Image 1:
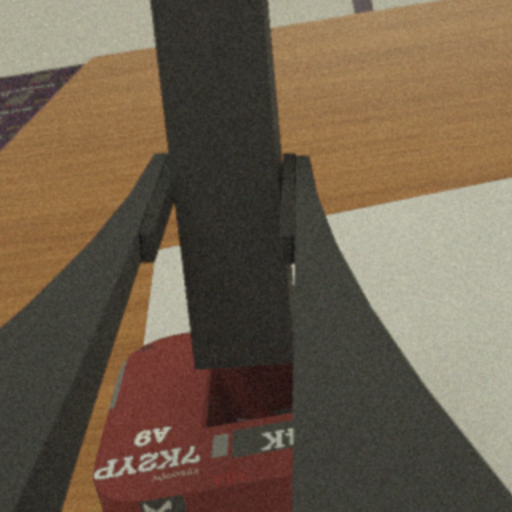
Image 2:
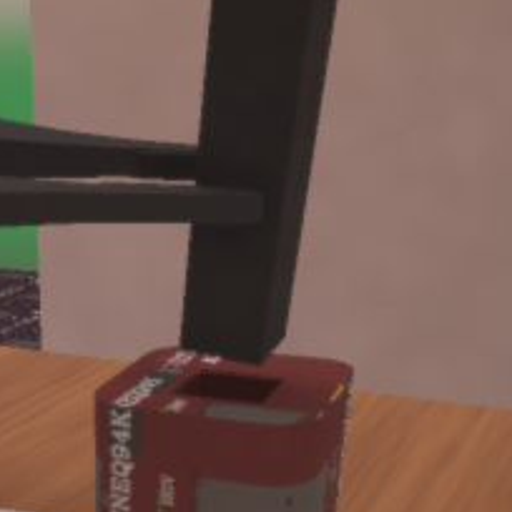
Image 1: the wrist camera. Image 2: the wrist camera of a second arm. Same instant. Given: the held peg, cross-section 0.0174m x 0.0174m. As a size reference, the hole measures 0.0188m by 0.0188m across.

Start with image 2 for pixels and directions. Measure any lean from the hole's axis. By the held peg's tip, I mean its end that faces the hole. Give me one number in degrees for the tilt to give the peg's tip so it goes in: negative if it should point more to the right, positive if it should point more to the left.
-4°
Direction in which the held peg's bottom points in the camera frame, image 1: [0.08, 0.97, 0.24]
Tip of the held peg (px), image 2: (232, 343)
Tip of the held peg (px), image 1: (248, 342)
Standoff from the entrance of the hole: 8.9 mm
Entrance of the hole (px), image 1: (258, 384)
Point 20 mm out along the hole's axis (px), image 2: (234, 289)
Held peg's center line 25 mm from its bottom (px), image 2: (248, 220)

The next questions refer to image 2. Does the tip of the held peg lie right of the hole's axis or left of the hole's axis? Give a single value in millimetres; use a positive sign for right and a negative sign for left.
0.3
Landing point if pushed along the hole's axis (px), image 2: (230, 385)
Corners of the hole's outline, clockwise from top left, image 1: (211, 364), (306, 347), (311, 407), (205, 426)

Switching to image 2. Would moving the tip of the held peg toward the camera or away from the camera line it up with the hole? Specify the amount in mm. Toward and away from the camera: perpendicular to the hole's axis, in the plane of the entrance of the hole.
Toward, 0.1 mm
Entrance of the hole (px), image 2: (228, 385)
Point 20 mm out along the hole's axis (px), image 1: (236, 290)
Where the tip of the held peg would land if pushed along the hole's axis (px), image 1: (257, 383)

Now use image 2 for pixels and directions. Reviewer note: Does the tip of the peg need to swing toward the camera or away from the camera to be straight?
The tip needs to swing 7° toward the camera.

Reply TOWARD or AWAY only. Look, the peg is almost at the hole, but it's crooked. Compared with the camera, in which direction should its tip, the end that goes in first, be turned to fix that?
TOWARD
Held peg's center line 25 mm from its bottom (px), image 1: (234, 212)
